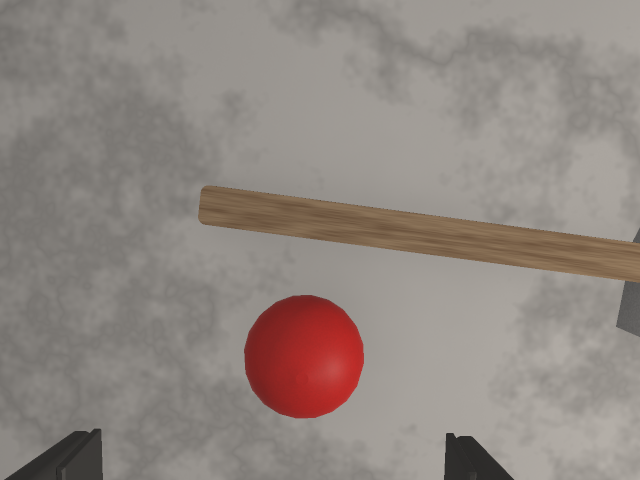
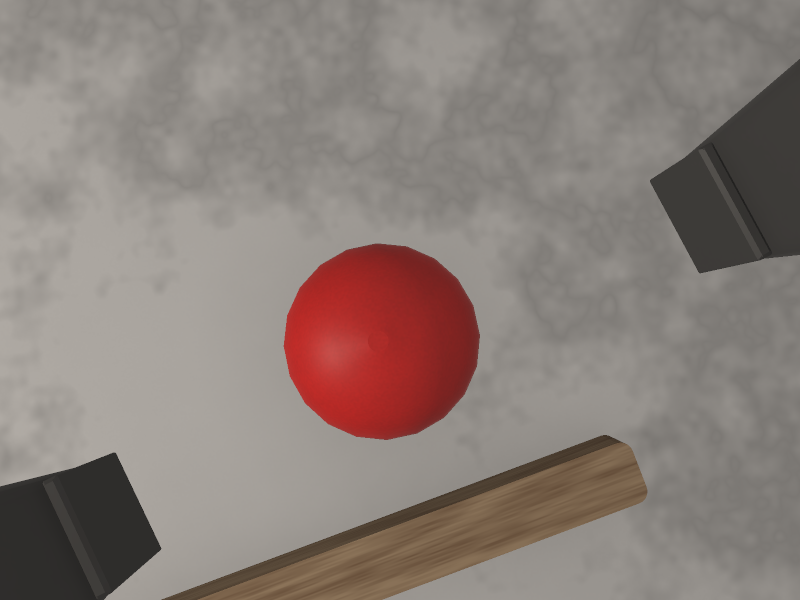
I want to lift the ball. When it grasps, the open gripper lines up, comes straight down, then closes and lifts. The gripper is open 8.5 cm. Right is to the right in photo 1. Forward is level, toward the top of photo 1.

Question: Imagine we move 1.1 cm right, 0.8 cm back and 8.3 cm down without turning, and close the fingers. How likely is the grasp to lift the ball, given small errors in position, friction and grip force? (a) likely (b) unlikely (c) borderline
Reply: c

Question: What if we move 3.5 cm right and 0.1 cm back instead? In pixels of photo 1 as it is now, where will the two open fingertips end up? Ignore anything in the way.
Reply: (243, 458) and (583, 462)

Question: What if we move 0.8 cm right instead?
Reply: (133, 456) and (474, 461)

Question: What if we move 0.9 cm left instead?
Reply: (66, 456) and (408, 461)

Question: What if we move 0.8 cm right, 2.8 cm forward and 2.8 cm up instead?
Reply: (64, 400) and (532, 406)
